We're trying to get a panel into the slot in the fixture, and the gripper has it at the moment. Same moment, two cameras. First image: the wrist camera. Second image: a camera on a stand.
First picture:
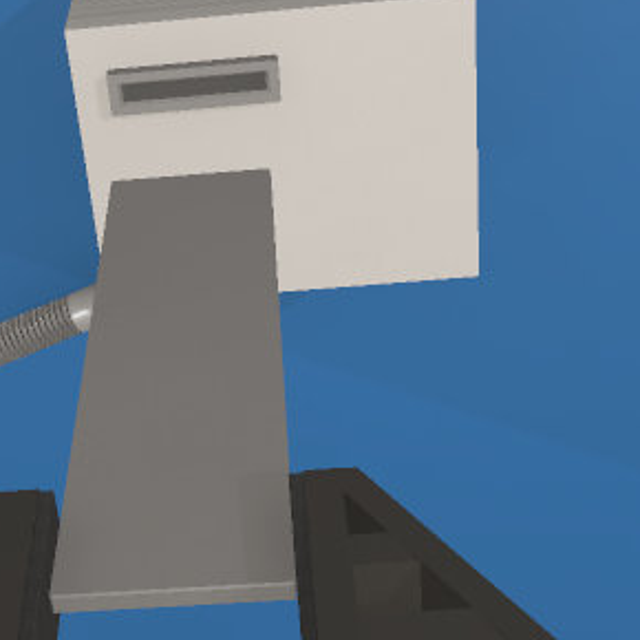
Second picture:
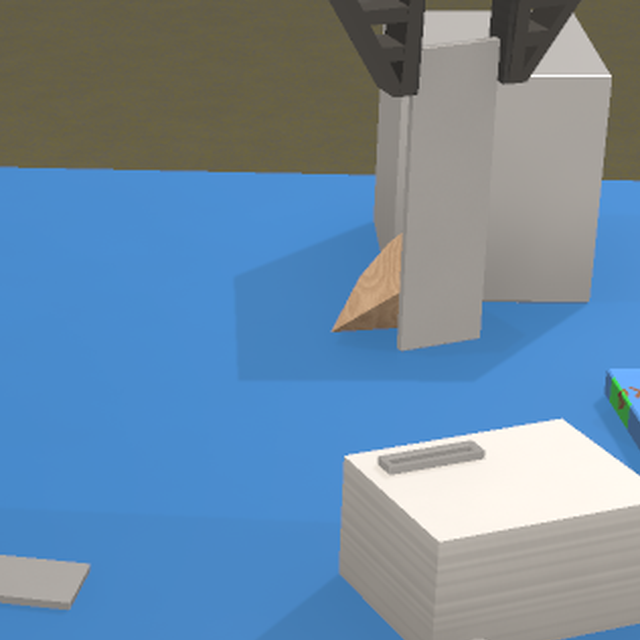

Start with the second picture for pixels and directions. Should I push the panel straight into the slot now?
Yes. It's lined up and straight, so guide it straight in.
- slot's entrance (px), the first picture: (193, 88)
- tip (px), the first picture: (191, 180)
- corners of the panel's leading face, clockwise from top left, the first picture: (111, 180), (270, 167), (271, 181), (113, 193)
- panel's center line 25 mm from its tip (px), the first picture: (186, 287)
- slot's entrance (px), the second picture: (431, 453)
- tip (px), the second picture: (438, 343)
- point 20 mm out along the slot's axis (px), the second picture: (436, 377)
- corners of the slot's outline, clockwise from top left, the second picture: (388, 458), (468, 444), (474, 449), (394, 463)
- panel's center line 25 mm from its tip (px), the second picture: (444, 243)
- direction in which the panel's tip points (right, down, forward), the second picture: [0.02, 0.87, 0.49]
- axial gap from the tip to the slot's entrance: 28.7 mm
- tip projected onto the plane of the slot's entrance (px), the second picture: (431, 453)
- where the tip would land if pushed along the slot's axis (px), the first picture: (193, 87)
